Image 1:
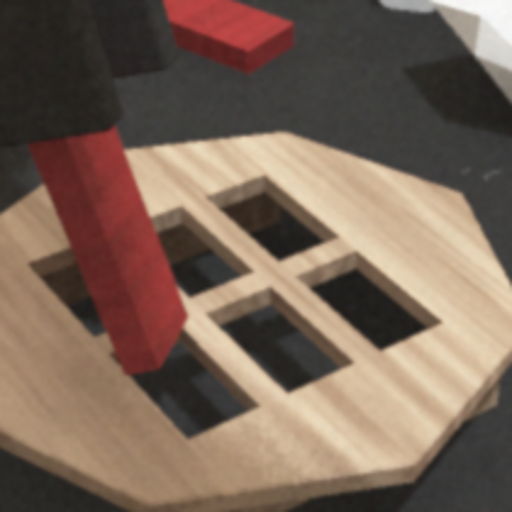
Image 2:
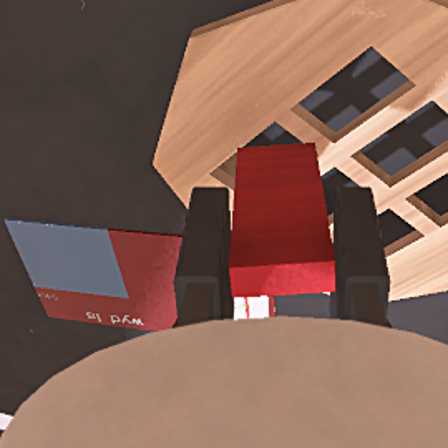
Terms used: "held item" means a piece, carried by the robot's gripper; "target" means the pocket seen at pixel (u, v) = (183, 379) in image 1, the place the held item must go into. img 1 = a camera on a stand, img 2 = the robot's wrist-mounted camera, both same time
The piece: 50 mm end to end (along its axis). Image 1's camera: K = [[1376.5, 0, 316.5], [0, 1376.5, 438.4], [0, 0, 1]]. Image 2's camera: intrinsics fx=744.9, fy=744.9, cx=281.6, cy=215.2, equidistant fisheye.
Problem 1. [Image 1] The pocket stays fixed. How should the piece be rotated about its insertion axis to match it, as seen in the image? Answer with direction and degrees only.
counterclockwise 44 degrees

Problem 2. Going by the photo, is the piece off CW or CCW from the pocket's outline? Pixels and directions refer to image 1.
It's off 44° CW.

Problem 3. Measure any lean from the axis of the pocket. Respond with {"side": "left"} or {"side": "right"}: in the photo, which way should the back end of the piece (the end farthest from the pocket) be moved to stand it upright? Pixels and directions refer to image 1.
{"side": "right"}

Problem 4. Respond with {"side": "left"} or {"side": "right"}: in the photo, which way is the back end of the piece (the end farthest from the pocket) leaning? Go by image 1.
{"side": "left"}

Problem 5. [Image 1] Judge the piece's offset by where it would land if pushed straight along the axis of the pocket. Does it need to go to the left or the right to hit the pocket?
right

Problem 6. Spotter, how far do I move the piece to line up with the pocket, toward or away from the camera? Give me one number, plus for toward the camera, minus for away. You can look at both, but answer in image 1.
+5.5 mm

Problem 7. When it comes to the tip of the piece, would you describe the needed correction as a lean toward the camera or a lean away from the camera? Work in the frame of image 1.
Away

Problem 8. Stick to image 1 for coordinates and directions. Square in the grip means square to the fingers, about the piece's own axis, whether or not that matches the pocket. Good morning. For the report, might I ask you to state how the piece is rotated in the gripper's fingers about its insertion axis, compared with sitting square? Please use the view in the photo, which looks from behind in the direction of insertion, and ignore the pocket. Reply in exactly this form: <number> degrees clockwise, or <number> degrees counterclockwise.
4 degrees counterclockwise

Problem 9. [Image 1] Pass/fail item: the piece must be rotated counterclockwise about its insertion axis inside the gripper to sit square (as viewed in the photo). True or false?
False
